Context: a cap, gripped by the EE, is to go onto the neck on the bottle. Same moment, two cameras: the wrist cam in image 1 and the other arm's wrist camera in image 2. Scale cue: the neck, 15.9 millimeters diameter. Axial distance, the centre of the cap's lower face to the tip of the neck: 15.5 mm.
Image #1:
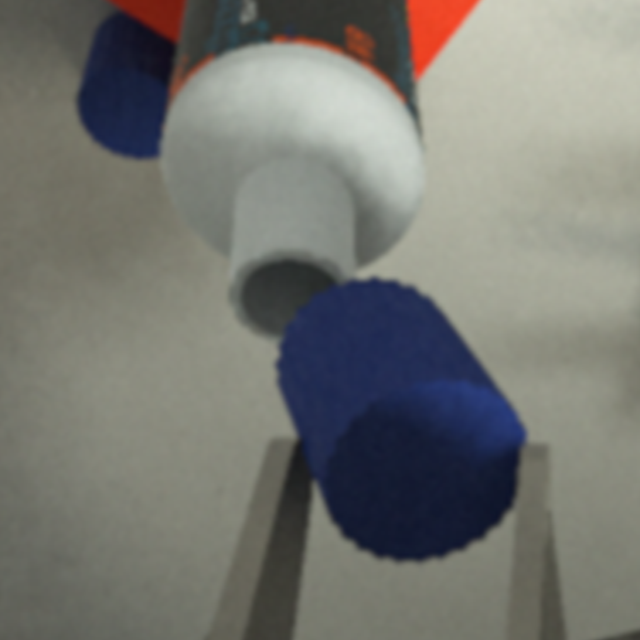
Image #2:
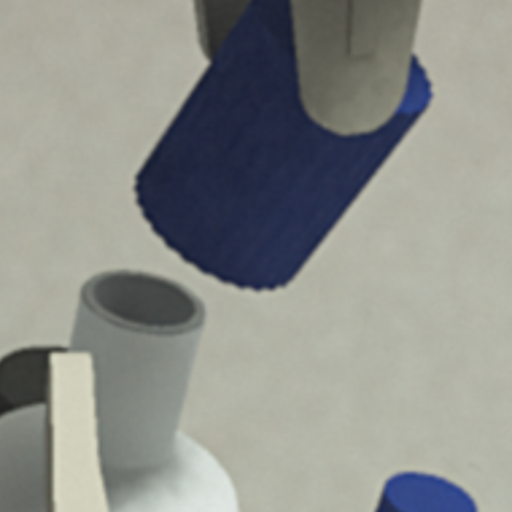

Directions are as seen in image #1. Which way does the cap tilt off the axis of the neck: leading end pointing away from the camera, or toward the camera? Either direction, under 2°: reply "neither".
Away
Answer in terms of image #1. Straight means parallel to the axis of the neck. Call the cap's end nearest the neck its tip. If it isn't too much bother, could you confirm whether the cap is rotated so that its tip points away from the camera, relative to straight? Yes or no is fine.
Yes
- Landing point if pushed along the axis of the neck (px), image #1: (365, 280)
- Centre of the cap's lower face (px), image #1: (368, 362)
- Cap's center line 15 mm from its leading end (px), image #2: (287, 124)
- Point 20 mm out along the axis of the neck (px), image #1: (289, 409)
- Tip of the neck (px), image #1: (293, 300)
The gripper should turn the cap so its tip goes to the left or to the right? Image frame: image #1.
So the tip goes to the right.
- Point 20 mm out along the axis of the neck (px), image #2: (179, 151)
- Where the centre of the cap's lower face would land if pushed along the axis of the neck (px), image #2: (187, 339)
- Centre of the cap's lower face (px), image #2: (216, 223)
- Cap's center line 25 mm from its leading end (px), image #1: (427, 470)
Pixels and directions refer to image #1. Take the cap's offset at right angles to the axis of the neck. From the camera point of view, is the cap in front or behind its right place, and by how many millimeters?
In front, 4 mm
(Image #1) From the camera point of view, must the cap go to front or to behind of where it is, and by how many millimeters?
To behind, 4 mm
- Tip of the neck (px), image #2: (144, 299)
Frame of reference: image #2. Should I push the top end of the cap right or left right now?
Left
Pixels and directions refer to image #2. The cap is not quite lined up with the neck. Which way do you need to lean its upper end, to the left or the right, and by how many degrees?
To the left, 19°
